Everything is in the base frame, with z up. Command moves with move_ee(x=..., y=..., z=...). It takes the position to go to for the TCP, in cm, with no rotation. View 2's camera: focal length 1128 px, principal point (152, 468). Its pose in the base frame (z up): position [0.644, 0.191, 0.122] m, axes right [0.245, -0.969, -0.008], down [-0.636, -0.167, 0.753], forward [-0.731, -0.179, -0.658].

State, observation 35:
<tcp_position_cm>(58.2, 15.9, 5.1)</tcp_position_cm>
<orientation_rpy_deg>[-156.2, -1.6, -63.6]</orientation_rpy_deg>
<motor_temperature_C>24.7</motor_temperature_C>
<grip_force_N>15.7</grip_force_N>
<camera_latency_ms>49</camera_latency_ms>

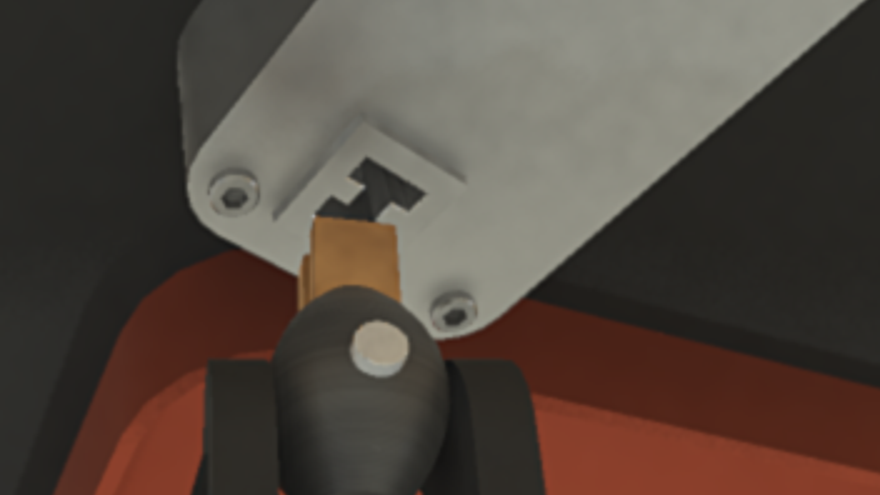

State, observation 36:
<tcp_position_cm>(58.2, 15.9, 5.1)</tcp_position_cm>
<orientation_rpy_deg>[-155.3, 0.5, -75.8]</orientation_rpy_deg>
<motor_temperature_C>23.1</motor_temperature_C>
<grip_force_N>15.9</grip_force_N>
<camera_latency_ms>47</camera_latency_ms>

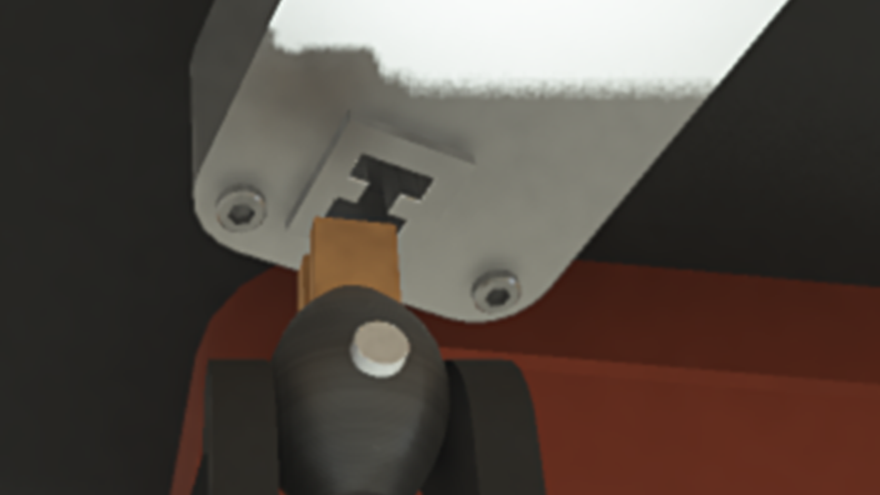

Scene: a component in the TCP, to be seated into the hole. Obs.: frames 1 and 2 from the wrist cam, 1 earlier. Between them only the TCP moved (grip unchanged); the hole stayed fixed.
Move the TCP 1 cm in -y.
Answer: move_ee(x=58.2, y=14.9, z=5.1)
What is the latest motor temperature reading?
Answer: 23.1 C
